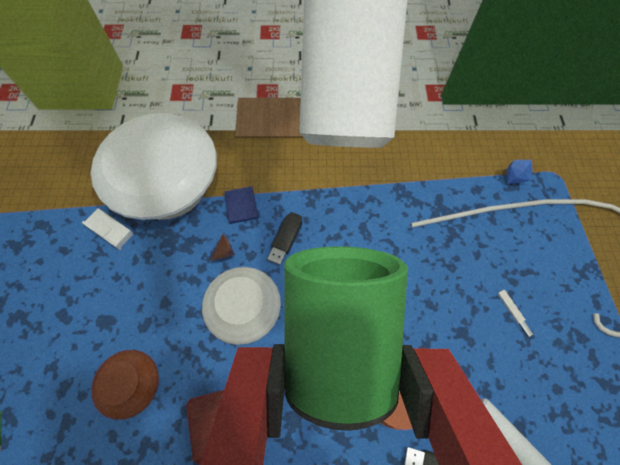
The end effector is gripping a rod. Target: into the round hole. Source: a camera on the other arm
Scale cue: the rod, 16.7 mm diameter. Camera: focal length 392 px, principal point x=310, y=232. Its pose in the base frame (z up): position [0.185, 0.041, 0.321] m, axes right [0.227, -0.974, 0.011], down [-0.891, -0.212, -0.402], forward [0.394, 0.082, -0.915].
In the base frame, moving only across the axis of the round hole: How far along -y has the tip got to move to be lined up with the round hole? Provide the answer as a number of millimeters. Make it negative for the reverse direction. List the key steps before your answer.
Move right ≈ 0.6 mm, along [0.16, -0.98, 0.08]
Move farther from the camera ≈ 1.7 mm, along [0.60, 0.04, -0.80]
y: 0.6 × -0.98 + 1.7 × 0.04 = -0.5 mm
Answer: +0.5

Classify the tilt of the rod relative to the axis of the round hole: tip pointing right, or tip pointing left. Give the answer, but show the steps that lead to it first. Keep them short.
Tip at x=345, y=145
20 mm back along its center line: x=353, y=21
If it were straight, that would be at x=349, y=22
The difference has a component of 4.3 px right
At about 6.05 px/mm, that's 4.3 / 6.05 = 0.7 mm
Its back end leans asin(0.7 / 20) = 2° that way, so its tip points left
Answer: Left

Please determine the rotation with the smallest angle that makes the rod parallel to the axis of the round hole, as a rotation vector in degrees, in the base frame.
[-2, 2, 1]

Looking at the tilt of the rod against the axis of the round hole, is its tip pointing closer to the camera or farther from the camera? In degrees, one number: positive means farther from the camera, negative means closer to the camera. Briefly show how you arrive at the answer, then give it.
If it were straight, the rod would be seen about 89° from end-on
It's seen about 88° from end-on
Its back end leans 89 - 88 = 1° closer to the camera, so its tip points farther from the camera
Answer: +1

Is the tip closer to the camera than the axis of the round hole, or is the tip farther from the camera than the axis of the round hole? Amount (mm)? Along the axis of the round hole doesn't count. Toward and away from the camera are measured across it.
1.7 mm closer

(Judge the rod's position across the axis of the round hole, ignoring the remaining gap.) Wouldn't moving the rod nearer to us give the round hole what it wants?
No

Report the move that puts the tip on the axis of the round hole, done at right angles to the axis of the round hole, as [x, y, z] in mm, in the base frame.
[1.1, -0.6, -1.3]

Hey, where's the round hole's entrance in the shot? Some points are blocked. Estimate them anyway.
x=345, y=261

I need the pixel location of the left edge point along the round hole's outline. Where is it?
x=301, y=260

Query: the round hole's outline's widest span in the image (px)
88

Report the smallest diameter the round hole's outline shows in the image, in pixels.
26

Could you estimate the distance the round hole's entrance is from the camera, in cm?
7.7 cm

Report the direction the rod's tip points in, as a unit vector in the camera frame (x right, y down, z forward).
[-0.04, 0.96, 0.26]

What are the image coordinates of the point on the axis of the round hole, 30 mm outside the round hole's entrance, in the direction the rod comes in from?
x=350, y=100

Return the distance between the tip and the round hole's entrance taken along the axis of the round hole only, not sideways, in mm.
22.3

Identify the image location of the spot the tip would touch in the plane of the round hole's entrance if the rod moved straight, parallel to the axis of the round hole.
x=341, y=264

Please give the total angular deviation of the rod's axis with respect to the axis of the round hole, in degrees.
3
